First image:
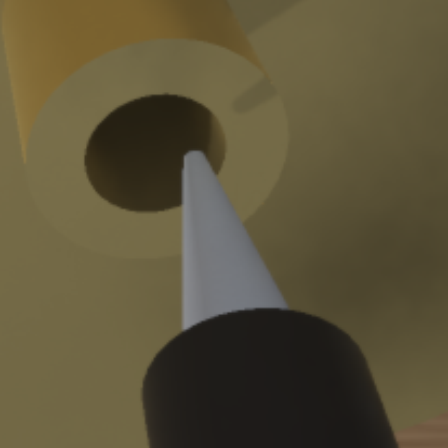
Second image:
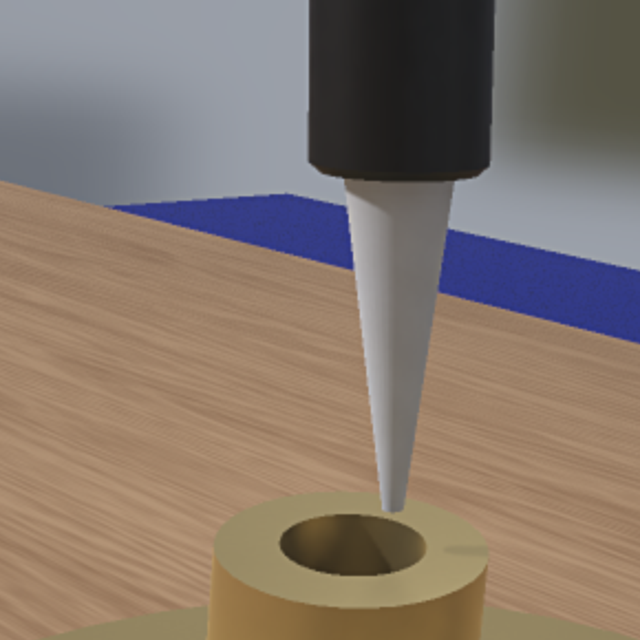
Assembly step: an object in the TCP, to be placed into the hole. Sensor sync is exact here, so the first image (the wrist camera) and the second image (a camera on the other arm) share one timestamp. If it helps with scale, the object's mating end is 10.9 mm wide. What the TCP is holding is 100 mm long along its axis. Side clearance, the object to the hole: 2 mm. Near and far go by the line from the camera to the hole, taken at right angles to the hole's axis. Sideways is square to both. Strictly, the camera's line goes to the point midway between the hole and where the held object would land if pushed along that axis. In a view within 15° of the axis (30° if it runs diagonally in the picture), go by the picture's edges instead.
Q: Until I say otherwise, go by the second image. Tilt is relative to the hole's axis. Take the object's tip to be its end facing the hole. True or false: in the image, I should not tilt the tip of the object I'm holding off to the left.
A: False
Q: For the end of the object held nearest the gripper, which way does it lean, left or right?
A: left
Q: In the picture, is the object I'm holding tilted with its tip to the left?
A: No
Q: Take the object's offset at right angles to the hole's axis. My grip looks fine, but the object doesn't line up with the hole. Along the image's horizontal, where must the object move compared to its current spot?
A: To the left of it.
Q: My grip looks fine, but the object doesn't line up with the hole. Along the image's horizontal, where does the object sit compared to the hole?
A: To the right of it.
